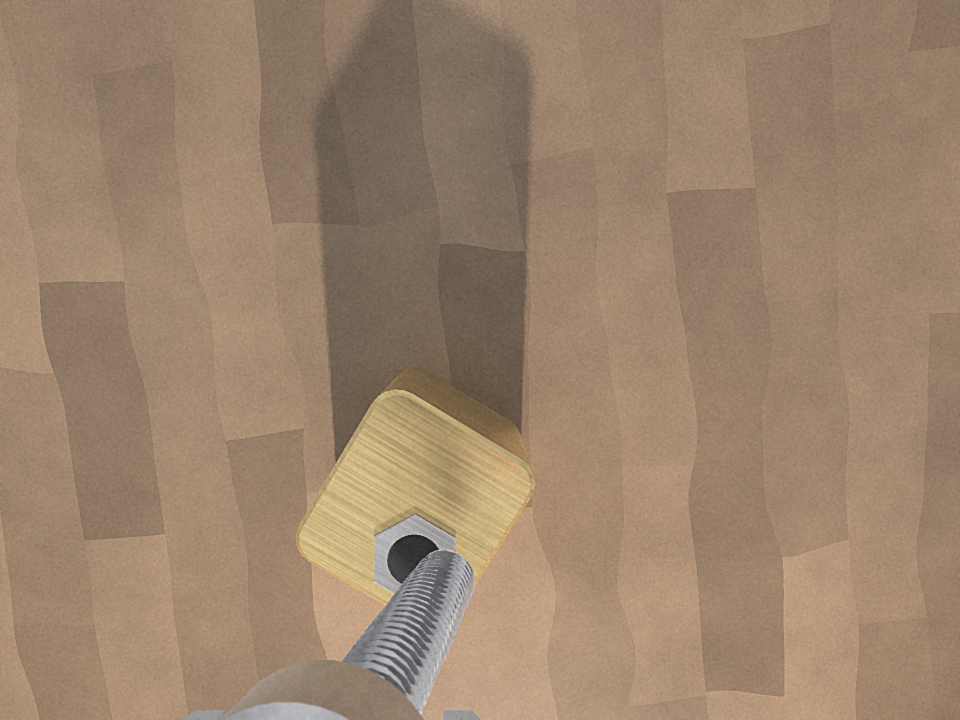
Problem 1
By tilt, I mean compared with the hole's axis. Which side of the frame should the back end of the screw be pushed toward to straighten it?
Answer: Right
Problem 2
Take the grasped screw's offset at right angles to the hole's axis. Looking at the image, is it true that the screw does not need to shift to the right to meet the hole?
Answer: Yes
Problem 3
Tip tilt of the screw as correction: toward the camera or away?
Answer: As correction, the tip should be tilted 5° toward the camera.
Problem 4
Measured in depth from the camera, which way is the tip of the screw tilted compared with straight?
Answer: Away from the camera
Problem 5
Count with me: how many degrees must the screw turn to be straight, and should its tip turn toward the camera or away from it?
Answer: 5 degrees, toward the camera.
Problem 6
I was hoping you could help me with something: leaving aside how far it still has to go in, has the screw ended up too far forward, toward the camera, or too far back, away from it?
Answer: forward
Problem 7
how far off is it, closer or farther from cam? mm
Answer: closer, 10.2 mm
